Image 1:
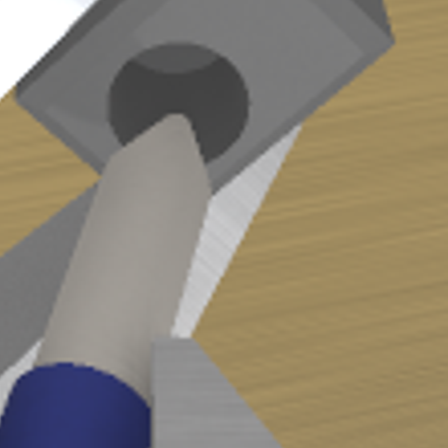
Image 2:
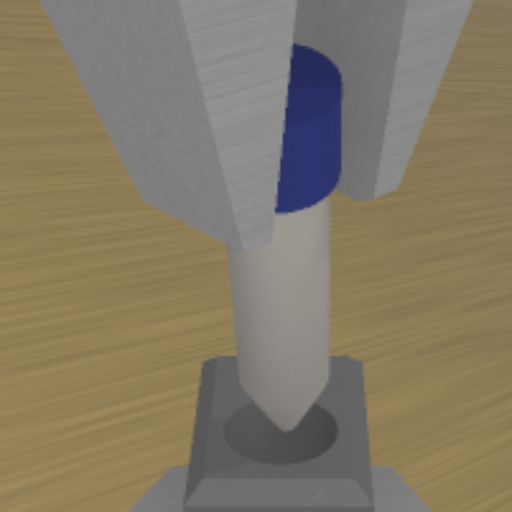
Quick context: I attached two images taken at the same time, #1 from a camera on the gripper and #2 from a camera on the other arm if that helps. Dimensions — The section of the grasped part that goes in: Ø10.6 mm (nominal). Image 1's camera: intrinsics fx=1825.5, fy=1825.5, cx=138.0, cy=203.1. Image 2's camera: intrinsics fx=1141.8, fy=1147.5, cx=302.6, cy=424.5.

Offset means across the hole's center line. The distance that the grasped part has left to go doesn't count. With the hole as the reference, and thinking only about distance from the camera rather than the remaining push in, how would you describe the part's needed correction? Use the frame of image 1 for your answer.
Closer to the camera
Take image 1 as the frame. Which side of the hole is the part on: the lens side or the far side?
the far side
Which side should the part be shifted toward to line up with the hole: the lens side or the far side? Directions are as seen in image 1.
the lens side
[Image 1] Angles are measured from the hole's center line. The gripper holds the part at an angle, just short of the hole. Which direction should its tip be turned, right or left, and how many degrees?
Left, 13 degrees
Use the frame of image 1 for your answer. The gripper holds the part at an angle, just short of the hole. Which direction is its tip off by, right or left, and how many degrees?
Right, 13 degrees
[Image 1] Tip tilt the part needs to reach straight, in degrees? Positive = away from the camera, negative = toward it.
+11°
